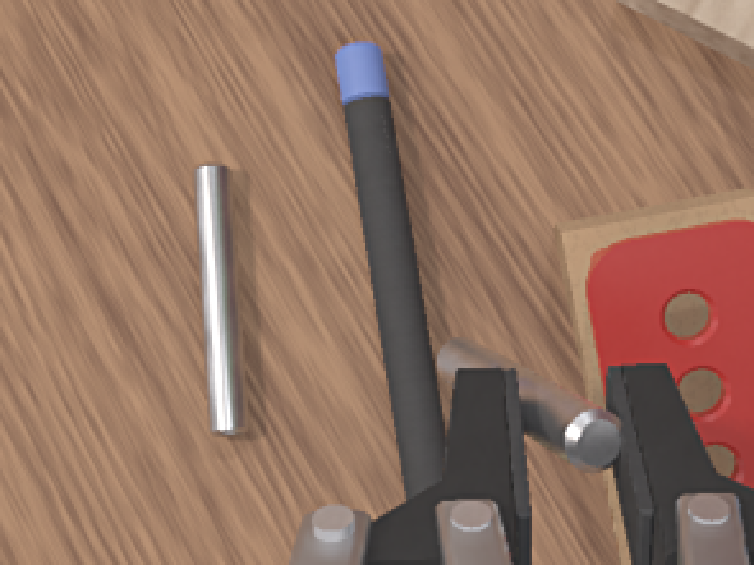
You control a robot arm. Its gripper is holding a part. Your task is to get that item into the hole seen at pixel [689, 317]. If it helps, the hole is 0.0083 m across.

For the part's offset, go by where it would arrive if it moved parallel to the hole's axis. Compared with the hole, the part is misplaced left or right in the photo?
Left
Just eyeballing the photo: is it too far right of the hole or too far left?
It's too far left.
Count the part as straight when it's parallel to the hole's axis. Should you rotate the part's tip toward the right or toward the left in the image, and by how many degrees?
Toward the right, 17.7°
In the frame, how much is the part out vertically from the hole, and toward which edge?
4.6 mm, toward the bottom edge
